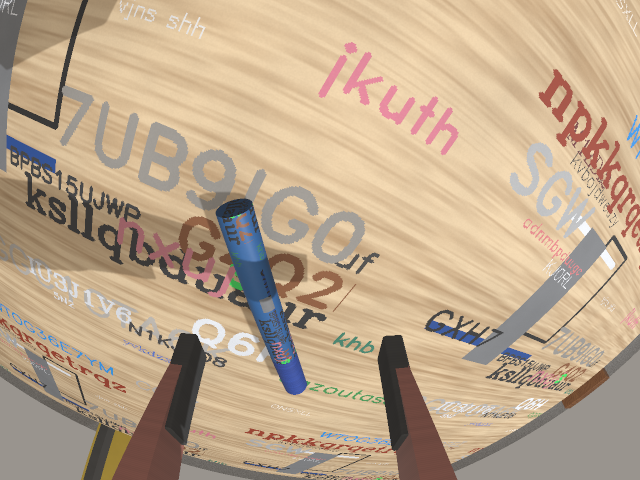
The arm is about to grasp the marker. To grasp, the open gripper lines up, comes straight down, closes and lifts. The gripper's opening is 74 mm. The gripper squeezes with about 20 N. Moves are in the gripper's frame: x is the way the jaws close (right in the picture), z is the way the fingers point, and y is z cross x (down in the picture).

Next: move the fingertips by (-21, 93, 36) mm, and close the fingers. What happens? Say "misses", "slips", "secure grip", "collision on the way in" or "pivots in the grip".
secure grip

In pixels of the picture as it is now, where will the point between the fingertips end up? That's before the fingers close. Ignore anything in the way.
(270, 384)

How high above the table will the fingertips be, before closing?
8 mm

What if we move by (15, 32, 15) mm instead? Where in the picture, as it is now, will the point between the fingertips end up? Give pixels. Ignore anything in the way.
(324, 362)

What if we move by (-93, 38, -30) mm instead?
(114, 422)
